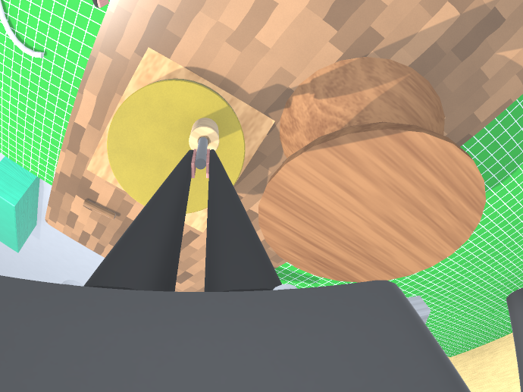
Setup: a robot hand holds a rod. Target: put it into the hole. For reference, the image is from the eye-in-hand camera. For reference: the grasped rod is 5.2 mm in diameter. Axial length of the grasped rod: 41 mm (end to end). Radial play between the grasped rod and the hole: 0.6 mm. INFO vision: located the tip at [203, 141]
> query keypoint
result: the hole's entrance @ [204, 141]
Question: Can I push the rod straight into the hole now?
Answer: Yes. It's lined up and straight, so slide it straight in.

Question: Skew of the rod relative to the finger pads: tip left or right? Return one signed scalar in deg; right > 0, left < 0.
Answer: 0
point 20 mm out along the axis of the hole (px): [203, 151]

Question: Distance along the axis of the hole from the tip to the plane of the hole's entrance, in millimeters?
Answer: Can't tell exactly when looking along the axis: probably 0 to 4 mm. A side view would help.
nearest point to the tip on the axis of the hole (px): [204, 141]
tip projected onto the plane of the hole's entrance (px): [203, 141]
